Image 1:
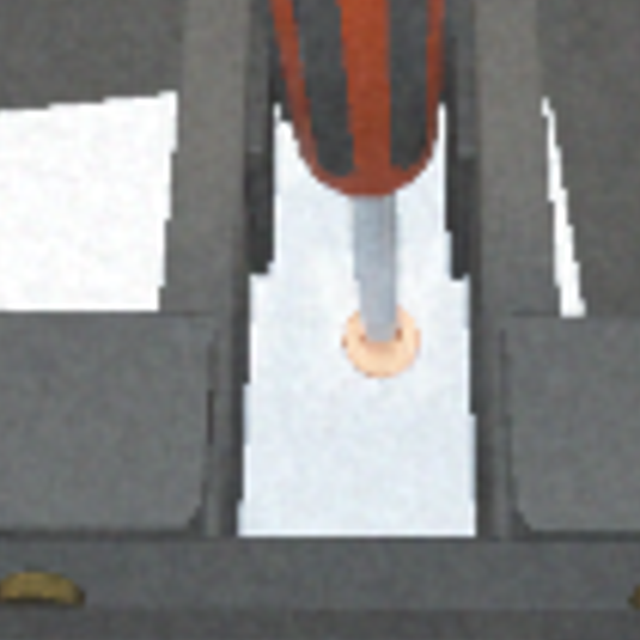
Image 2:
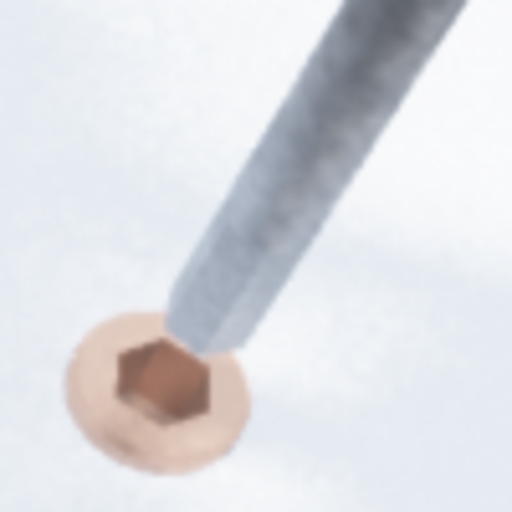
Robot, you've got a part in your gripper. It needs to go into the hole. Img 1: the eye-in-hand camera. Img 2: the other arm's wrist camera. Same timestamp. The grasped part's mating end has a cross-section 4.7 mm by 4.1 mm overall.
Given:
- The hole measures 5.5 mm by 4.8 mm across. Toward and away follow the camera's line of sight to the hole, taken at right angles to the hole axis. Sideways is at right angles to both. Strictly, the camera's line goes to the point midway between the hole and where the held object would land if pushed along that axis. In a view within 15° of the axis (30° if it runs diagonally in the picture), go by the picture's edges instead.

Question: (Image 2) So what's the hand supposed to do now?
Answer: Twist the part 7 degrees anticlockwise, as seen from its top. Then push it straight in.
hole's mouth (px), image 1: (381, 337)
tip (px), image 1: (380, 325)
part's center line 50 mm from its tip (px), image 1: (371, 206)
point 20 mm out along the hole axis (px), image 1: (383, 300)
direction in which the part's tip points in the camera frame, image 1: [0.02, 0.35, 0.94]
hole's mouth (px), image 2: (163, 382)
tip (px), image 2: (204, 322)
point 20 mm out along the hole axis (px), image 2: (292, 172)
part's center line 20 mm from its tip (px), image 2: (348, 92)
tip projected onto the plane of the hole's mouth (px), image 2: (168, 380)
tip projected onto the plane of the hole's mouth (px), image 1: (380, 335)
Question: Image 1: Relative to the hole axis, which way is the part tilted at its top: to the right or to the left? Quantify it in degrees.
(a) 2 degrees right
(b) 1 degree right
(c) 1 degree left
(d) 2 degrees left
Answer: d
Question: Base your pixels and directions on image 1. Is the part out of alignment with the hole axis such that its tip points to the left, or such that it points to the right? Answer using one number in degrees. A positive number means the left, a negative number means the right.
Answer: -2
